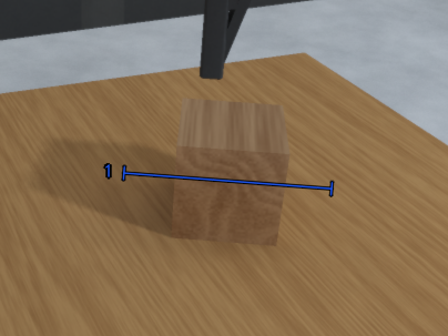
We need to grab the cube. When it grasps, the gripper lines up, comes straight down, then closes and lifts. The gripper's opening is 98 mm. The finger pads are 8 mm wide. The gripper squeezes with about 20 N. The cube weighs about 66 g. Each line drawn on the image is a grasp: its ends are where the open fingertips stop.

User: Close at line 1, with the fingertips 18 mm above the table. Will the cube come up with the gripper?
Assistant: Yes.
